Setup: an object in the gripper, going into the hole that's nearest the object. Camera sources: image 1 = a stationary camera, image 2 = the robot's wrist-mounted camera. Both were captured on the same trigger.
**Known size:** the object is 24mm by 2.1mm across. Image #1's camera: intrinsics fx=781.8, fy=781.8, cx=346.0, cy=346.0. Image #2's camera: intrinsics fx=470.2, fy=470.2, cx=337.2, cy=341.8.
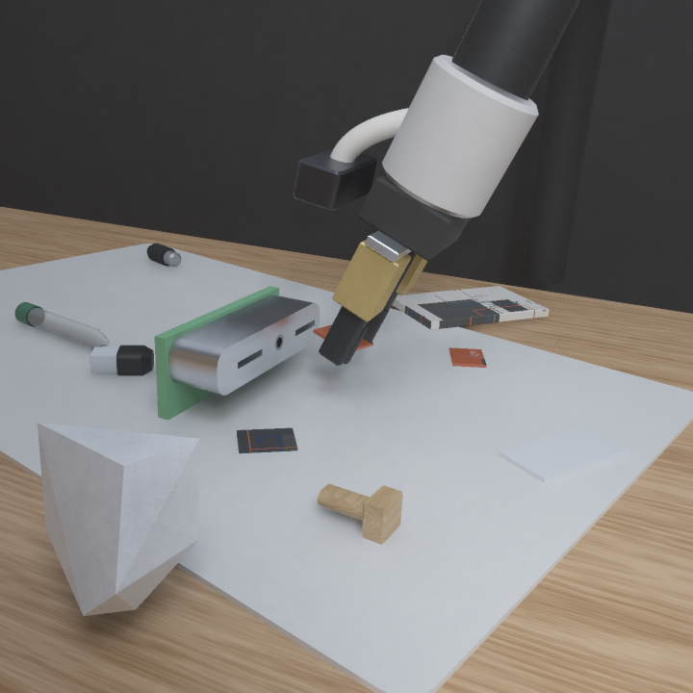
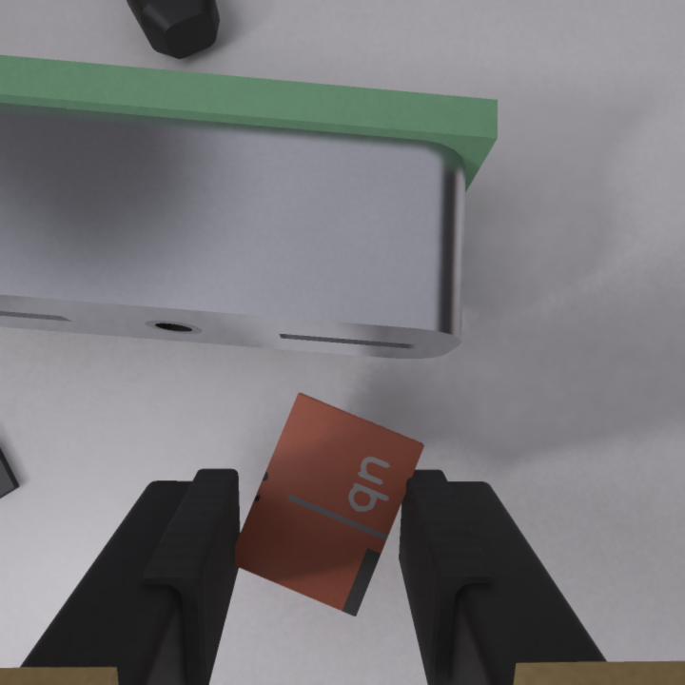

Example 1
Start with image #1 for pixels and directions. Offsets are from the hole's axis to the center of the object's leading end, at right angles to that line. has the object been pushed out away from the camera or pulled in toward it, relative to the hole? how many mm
pushed out away from the camera, 2 mm
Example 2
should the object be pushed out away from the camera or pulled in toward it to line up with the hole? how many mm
pulled in toward the camera, 2 mm
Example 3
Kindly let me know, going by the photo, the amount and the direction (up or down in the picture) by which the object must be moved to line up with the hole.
Down, 3 mm
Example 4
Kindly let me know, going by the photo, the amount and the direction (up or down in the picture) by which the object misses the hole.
Up, 3 mm
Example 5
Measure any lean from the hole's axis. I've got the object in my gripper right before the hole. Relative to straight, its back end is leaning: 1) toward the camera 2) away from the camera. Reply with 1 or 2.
1
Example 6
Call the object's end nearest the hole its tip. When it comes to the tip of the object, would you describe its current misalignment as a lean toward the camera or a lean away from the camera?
Away
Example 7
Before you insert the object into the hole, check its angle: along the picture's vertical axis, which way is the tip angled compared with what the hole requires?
Up
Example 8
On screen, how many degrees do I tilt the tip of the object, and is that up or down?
15°, down
